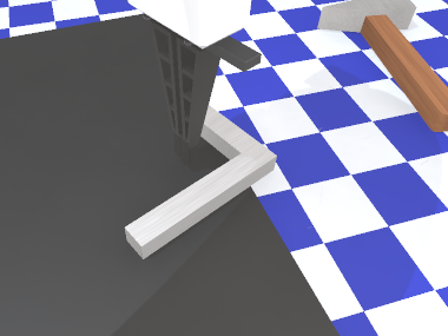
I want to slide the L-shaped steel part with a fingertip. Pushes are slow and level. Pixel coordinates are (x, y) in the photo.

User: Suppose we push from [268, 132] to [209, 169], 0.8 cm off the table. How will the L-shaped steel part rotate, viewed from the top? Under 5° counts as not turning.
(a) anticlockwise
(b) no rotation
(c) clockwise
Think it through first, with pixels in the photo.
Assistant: In the photo, it goes mostly left.
The center of mass is at [209, 167].
The push's line passes through the center of mass.
Pushing left, through the center of mass, slides it with almost no turn.
Answer: b
